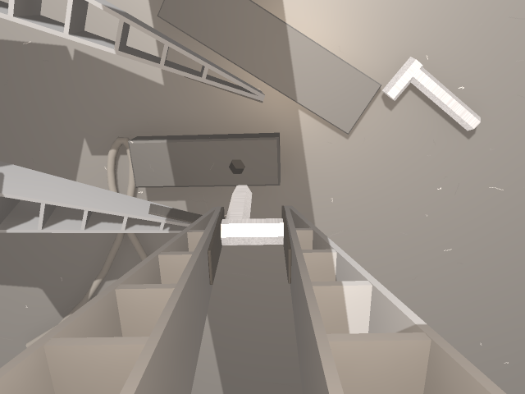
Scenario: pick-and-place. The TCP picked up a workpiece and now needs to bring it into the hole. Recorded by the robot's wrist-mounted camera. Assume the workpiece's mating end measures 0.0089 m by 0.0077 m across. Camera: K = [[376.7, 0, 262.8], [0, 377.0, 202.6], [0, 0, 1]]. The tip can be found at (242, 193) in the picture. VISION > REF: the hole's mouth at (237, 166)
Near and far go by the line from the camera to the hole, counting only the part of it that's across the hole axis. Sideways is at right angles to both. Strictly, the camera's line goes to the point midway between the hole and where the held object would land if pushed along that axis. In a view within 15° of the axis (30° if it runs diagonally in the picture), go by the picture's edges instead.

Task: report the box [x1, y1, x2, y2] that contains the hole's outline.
[229, 159, 244, 173]
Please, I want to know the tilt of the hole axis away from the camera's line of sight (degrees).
17°
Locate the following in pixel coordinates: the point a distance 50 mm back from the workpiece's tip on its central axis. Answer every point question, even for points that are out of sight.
(234, 236)
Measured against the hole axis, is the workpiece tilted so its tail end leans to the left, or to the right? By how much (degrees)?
right, 3°
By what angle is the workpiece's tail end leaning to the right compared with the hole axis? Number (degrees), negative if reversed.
3
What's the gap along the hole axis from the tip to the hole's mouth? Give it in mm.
37.2 mm
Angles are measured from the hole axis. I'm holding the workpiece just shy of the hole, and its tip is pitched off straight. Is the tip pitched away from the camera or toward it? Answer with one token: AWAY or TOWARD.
AWAY
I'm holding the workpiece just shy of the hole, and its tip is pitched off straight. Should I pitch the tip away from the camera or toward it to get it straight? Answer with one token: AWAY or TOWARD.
TOWARD
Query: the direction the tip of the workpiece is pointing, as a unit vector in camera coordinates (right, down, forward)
[0.00, -0.31, 0.95]
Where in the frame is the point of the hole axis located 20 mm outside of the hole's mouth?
(231, 177)
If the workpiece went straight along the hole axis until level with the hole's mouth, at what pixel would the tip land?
(250, 170)
